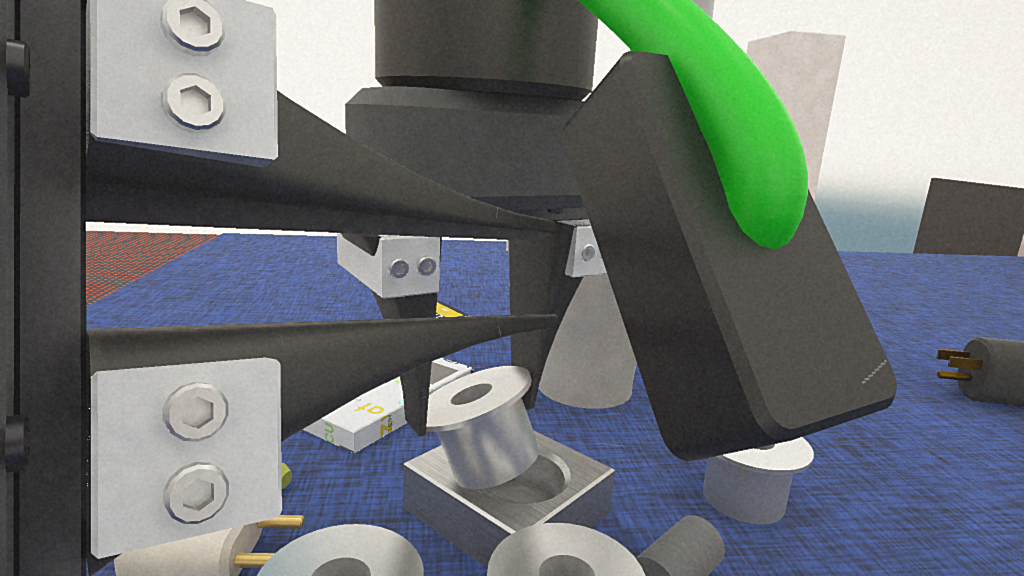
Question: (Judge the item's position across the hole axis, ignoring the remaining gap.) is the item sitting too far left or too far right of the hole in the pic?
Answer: too far left
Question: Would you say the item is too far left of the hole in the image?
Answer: Yes
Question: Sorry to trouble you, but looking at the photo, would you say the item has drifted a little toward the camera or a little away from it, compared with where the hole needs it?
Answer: toward
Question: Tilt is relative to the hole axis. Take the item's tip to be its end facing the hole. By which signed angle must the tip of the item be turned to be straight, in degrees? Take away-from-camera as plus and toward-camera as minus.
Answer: +3.3°
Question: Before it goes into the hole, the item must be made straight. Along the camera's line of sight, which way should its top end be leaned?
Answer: Toward the camera
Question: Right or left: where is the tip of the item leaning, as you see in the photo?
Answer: right
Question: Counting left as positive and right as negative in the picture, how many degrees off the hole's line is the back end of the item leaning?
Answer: 22.2°
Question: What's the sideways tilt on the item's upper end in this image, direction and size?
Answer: Left, 22.2°
